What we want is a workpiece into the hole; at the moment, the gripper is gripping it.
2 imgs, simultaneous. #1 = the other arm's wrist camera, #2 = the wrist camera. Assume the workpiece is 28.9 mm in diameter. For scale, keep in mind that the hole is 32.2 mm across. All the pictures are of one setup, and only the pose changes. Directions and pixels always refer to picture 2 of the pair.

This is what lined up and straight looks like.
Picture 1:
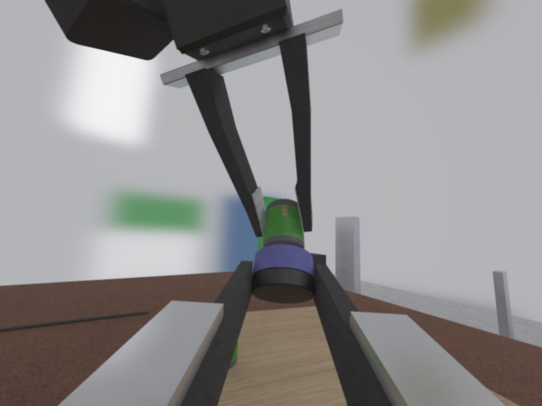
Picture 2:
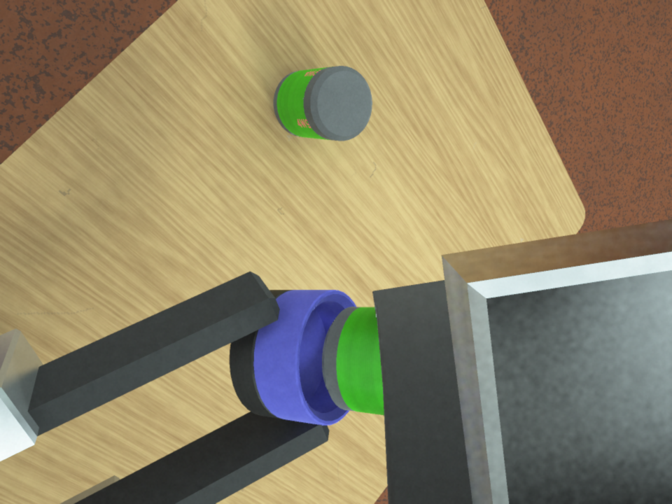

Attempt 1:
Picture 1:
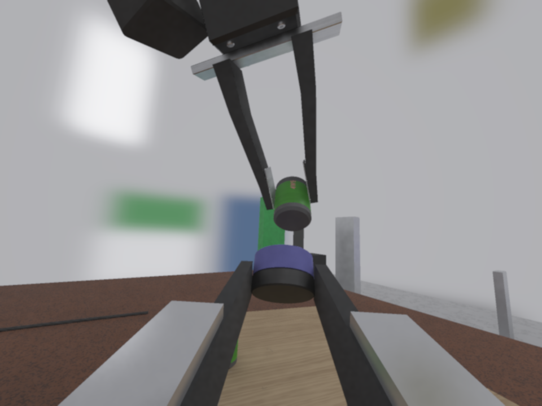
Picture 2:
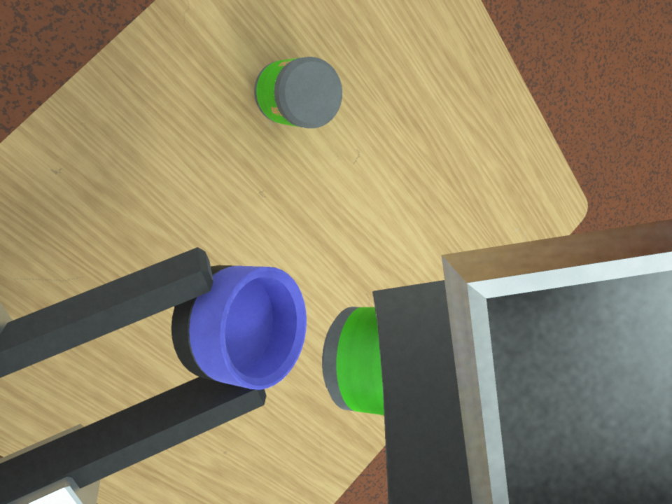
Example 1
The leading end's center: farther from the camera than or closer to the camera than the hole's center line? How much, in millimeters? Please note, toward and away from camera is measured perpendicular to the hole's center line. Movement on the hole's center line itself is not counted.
Farther, 3.0 mm
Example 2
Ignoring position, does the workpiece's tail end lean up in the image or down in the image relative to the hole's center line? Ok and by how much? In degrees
Up, 3.7°
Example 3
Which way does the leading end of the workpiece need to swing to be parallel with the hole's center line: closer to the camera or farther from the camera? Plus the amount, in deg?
Farther, 4.6°
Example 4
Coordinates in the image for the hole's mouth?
[268, 327]
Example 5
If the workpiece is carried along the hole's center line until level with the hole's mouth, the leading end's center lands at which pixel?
[271, 345]
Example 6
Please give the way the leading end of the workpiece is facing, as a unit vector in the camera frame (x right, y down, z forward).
[-0.86, 0.04, 0.51]

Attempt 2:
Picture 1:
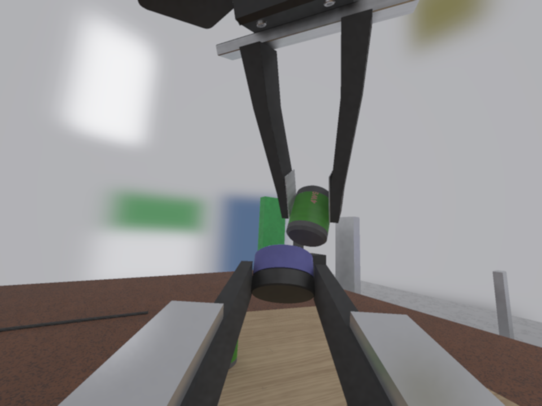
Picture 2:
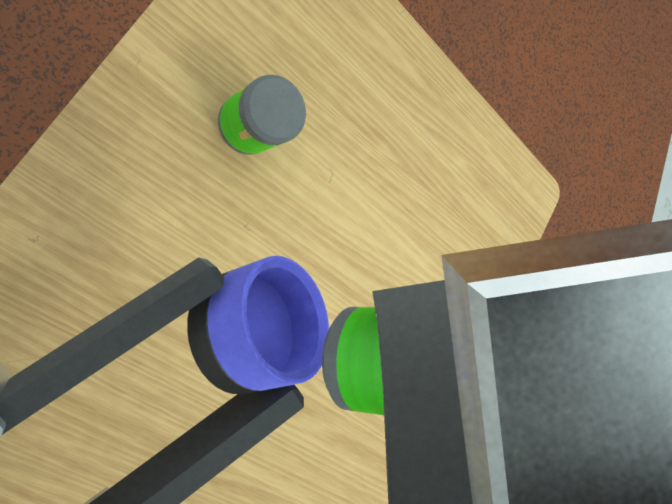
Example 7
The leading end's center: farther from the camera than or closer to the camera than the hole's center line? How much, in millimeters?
Farther, 4.1 mm
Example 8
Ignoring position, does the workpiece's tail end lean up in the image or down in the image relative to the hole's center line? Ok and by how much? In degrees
Down, 13.8°
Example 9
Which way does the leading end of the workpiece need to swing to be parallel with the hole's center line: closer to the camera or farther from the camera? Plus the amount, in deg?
Farther, 2.5°
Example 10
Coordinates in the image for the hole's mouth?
[290, 317]
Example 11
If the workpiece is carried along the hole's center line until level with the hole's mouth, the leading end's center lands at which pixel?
[309, 364]
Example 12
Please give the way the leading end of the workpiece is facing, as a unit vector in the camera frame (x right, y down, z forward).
[-0.86, 0.04, 0.51]

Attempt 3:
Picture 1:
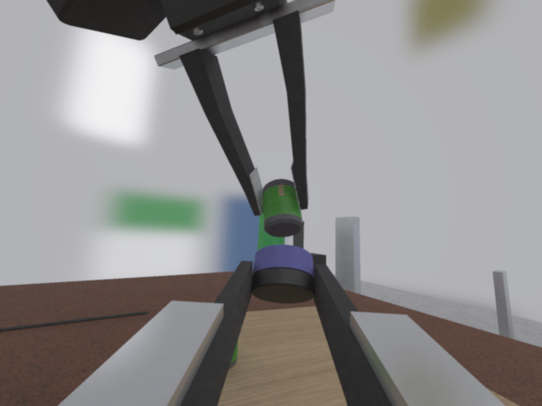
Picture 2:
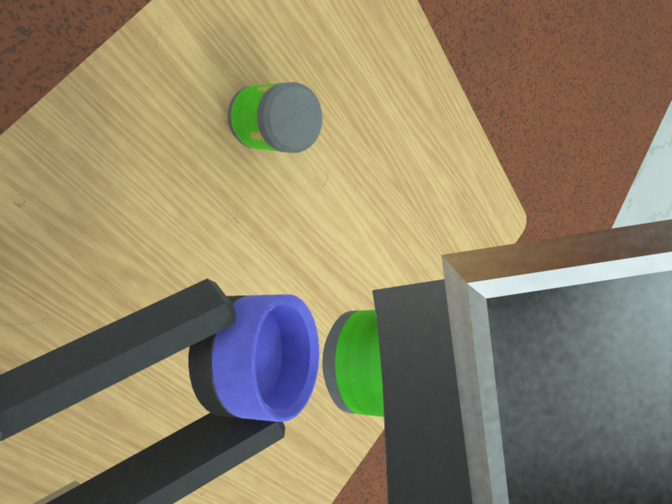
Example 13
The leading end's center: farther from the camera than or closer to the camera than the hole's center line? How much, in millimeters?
Closer, 1.2 mm
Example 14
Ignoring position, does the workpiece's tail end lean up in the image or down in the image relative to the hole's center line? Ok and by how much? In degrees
Up, 0.2°
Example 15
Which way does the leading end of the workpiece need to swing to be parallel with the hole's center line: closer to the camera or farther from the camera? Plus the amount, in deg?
Closer, 8.9°
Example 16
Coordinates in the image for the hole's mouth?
[289, 356]
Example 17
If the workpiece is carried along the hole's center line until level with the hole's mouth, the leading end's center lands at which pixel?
[287, 358]
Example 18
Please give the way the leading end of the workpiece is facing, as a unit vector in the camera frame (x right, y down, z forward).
[-0.82, 0.09, 0.57]

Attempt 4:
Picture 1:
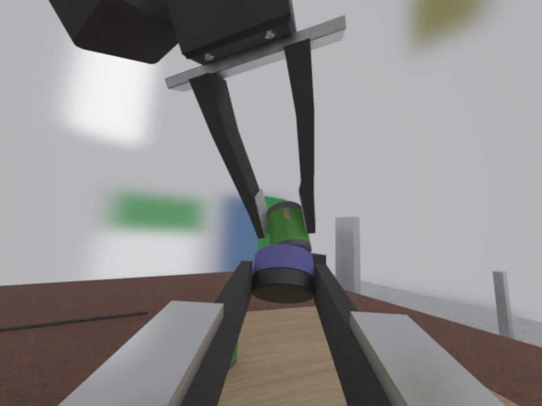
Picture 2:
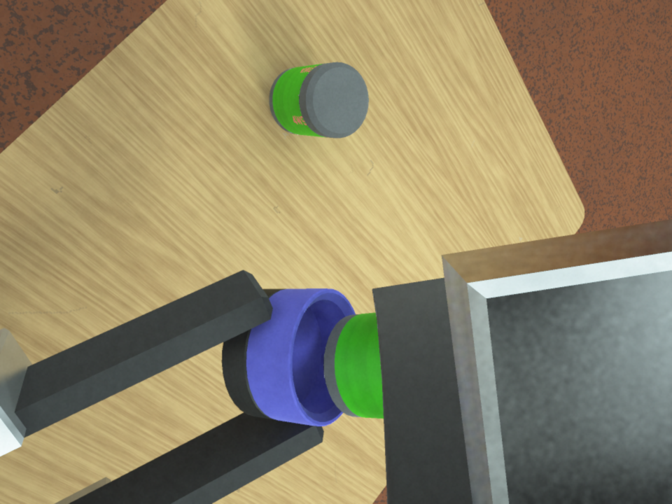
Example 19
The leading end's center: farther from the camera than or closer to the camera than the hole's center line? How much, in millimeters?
Farther, 6.7 mm
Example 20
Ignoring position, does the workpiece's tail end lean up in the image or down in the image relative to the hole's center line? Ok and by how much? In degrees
Up, 4.5°
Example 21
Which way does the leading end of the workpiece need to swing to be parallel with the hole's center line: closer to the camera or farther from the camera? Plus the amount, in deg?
Closer, 8.9°
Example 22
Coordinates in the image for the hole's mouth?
[329, 356]
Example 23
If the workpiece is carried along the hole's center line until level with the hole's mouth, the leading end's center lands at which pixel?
[341, 364]
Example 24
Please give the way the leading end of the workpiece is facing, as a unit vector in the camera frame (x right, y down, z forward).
[-0.77, 0.15, 0.62]
